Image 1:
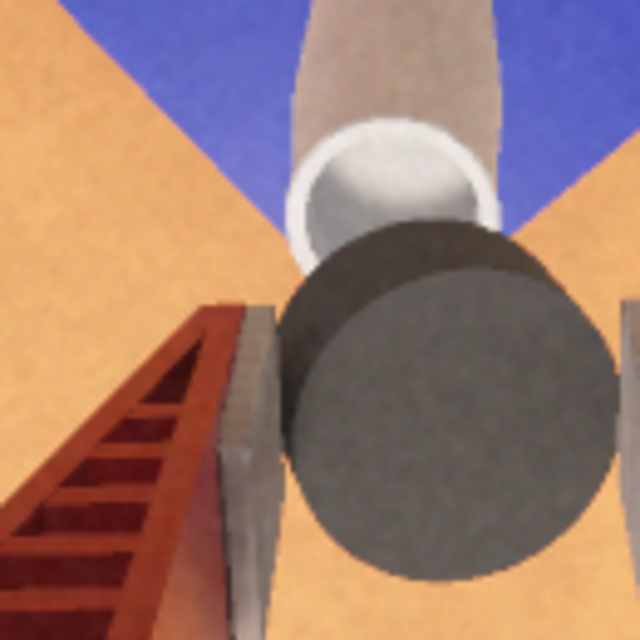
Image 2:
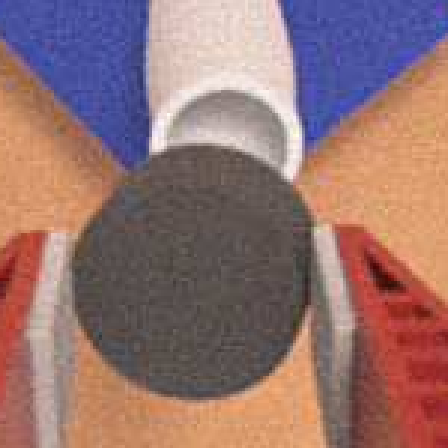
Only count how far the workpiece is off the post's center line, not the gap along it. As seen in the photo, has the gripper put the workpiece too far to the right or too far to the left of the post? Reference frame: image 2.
It has put it too far to the left.

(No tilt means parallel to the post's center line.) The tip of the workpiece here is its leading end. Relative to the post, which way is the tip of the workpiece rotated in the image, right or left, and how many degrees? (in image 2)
Right, 13.9 degrees
